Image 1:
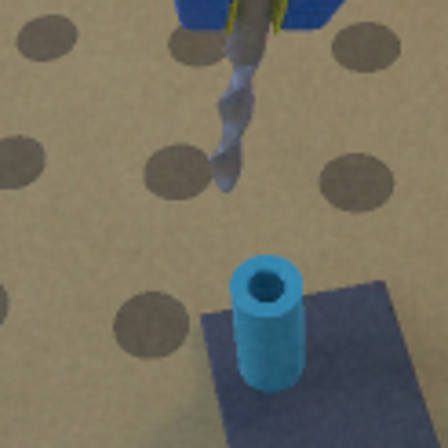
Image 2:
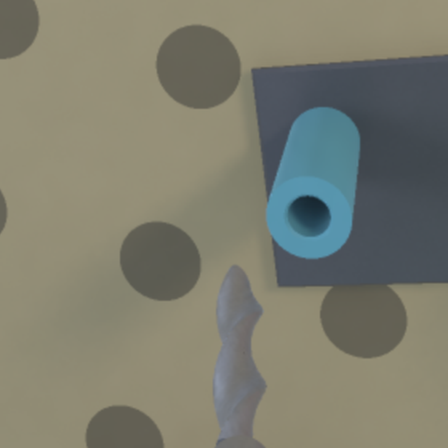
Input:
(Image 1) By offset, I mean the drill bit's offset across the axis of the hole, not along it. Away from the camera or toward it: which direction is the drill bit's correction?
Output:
Toward the camera.
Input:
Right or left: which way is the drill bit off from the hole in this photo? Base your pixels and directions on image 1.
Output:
It's off to the left.
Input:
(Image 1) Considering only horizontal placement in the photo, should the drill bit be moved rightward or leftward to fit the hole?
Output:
It should be moved rightward.
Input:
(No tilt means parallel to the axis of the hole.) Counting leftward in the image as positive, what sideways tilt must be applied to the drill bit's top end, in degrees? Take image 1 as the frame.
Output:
9°
